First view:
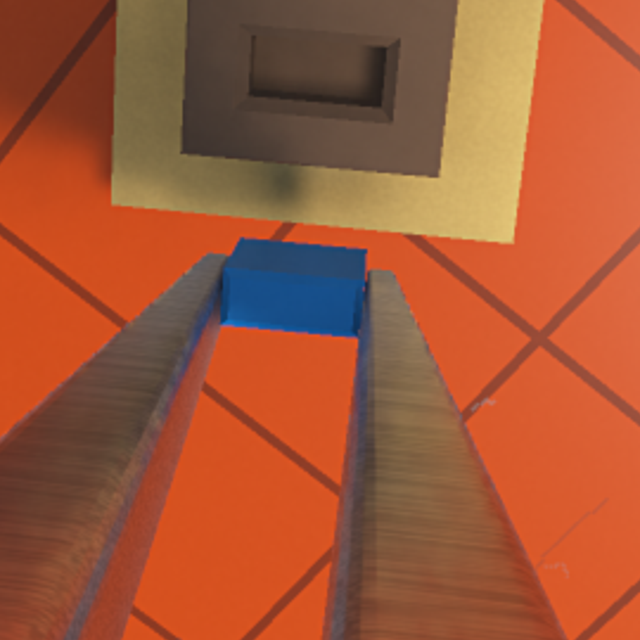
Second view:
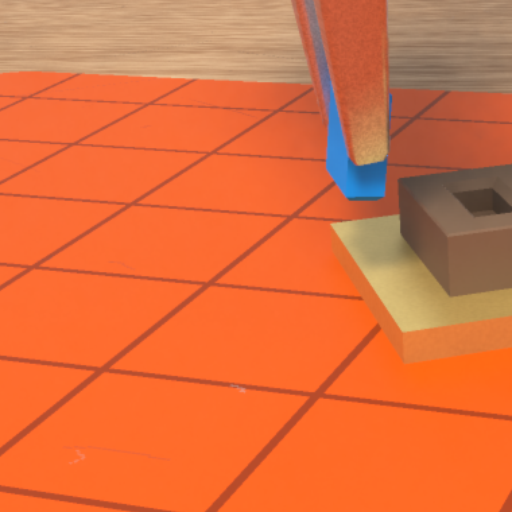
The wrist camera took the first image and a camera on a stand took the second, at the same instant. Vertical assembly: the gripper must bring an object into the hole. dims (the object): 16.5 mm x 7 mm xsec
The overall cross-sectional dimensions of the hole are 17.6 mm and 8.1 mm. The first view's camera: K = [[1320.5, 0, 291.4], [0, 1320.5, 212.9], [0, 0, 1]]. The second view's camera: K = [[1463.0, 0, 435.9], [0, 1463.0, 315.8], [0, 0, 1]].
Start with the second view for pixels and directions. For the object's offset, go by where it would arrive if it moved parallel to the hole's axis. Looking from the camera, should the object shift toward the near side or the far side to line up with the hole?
Far side

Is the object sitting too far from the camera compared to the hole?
No

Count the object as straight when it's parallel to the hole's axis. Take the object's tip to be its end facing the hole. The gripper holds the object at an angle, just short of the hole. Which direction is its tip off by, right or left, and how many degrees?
Left, 7.3 degrees

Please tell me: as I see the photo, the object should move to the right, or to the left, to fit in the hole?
To the right
